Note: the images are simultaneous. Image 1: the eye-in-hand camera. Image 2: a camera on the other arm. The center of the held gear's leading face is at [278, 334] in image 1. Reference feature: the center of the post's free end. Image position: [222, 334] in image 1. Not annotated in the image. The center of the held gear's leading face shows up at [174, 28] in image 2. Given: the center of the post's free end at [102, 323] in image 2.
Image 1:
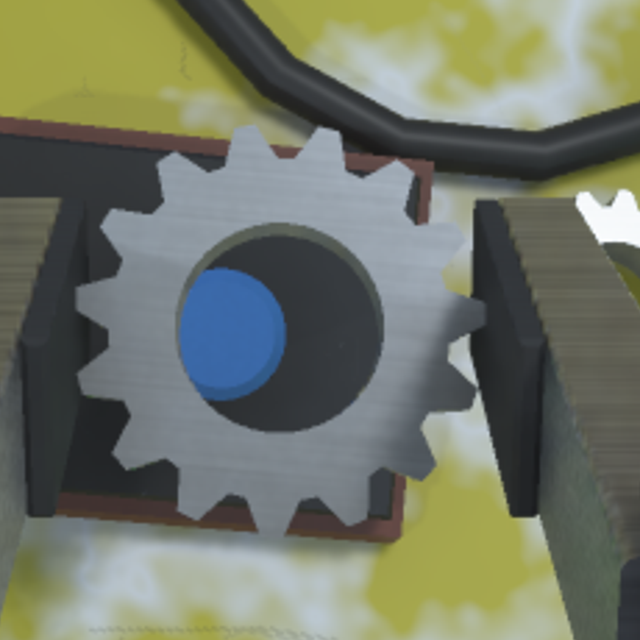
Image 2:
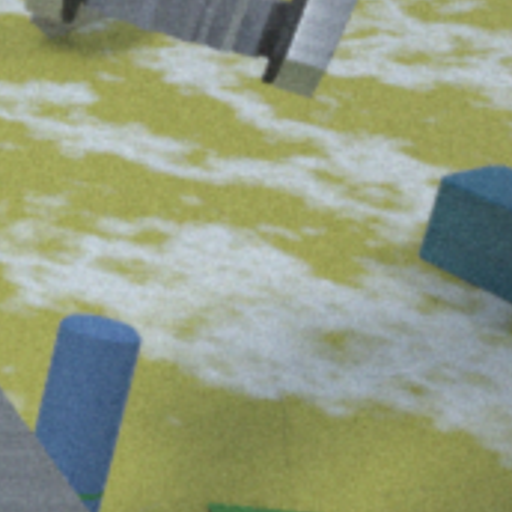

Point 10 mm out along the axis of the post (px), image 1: [232, 336]
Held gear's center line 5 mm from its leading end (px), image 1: [279, 329]
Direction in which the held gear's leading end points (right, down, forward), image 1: [0.00, 0.16, 0.99]
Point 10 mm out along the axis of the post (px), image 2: [118, 257]
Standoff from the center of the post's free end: 43.6 mm
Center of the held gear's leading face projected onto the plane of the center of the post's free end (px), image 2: [102, 323]
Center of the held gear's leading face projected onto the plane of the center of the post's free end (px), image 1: [222, 326]

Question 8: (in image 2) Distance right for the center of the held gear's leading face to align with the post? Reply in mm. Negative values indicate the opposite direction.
0.0

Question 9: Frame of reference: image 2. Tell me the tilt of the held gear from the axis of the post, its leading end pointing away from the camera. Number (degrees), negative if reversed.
+5

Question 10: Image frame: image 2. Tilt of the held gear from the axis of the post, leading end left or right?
Left

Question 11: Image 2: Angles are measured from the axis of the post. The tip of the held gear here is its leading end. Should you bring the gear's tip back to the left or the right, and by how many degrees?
The right, 6°
